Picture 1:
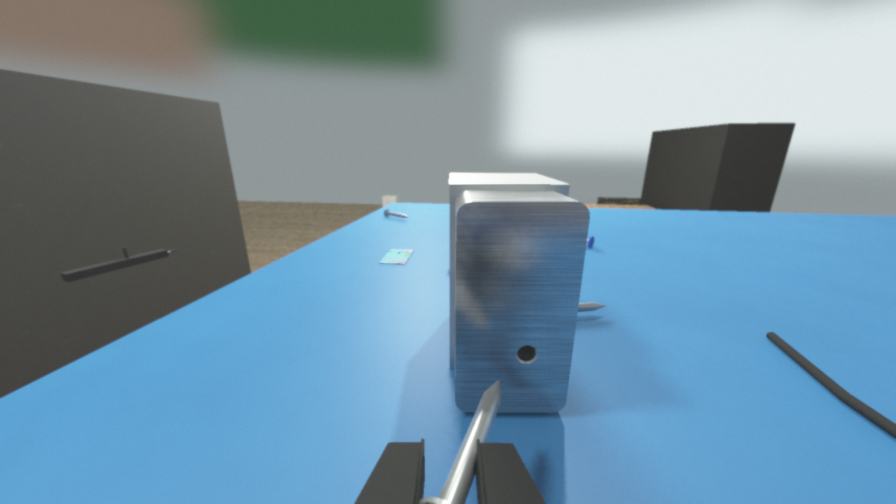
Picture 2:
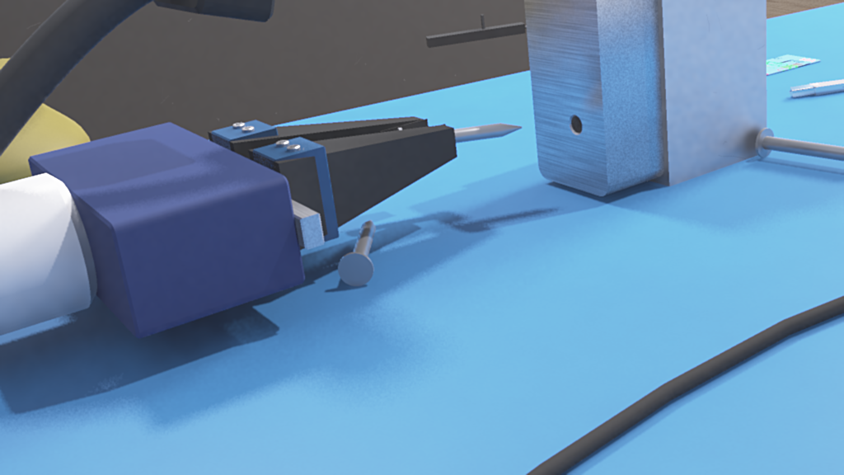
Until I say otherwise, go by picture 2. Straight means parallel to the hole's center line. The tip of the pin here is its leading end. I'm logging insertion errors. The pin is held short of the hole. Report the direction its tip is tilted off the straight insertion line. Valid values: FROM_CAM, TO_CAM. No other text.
TO_CAM
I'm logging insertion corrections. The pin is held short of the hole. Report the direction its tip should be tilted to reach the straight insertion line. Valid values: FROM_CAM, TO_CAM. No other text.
FROM_CAM
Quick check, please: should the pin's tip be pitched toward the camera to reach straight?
No
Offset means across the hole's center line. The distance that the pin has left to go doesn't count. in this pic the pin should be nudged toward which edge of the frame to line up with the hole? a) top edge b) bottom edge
b
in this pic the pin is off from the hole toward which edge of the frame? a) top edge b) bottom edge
a
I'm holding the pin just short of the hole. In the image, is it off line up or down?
up
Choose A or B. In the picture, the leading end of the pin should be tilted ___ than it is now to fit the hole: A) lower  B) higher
B
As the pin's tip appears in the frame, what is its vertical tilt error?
Tip tilted down
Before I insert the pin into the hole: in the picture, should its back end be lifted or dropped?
Dropped
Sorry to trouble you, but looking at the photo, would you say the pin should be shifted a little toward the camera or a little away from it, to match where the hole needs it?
toward
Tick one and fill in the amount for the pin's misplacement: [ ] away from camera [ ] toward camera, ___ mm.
Away from camera, 11 mm
